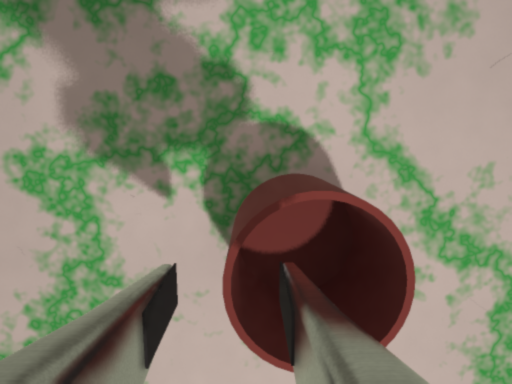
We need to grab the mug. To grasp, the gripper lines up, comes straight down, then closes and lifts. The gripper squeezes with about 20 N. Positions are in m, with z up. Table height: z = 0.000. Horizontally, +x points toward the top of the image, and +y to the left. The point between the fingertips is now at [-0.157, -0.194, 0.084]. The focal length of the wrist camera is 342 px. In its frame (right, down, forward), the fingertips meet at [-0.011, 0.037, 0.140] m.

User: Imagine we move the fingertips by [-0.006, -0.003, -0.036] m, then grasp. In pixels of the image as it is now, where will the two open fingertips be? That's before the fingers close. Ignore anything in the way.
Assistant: [197, 266] and [278, 265]

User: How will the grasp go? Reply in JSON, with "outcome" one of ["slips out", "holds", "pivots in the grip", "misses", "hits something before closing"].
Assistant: {"outcome": "holds"}

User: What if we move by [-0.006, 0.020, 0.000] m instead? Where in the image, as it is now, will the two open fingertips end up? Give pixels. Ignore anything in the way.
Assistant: [129, 296] and [231, 295]

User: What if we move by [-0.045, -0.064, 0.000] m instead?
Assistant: [328, 382] and [425, 380]
